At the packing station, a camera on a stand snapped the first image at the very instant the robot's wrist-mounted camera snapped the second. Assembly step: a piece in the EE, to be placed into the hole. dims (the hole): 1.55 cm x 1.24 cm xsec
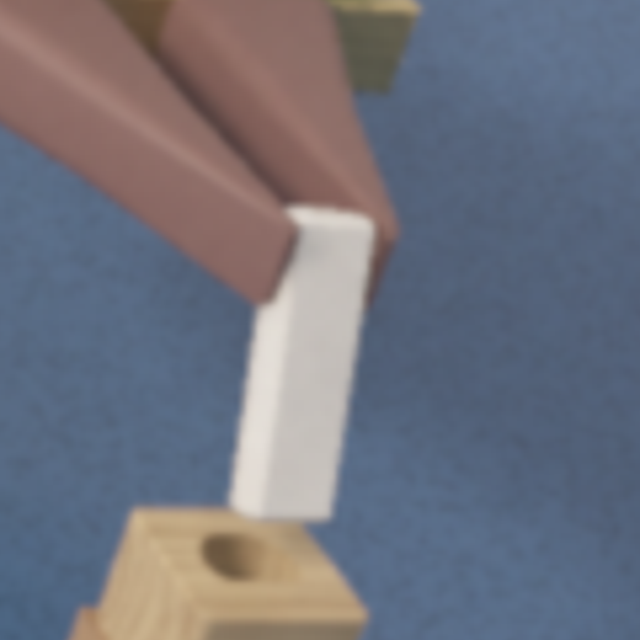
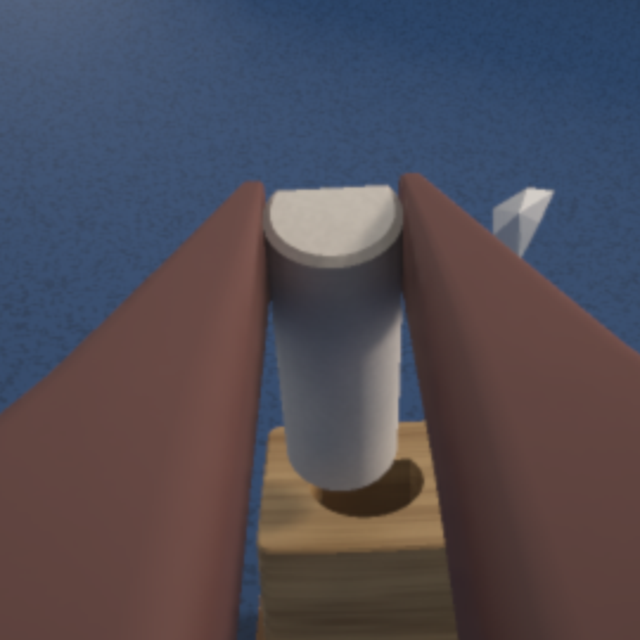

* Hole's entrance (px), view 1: (250, 562)
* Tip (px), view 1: (279, 516)
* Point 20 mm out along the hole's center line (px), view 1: (293, 449)
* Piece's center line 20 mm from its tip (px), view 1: (299, 382)
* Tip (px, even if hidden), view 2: (341, 448)
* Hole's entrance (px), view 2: (366, 481)
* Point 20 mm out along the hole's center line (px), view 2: (364, 359)
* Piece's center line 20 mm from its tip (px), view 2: (338, 357)
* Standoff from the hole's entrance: 7.2 mm
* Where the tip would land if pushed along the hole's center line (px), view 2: (343, 489)
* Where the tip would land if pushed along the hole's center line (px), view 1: (264, 556)

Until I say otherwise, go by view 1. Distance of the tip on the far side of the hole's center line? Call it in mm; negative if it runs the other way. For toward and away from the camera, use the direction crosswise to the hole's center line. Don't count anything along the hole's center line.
3.2

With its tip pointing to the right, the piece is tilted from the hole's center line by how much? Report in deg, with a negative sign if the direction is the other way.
12

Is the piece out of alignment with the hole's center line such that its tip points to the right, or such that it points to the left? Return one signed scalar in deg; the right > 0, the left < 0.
12

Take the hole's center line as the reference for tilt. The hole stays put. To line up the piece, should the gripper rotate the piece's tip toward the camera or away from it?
Rotate the tip 17° away from the camera.

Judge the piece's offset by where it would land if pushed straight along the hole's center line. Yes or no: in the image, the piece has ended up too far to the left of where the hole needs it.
No

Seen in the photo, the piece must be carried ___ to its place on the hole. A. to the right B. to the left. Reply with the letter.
B
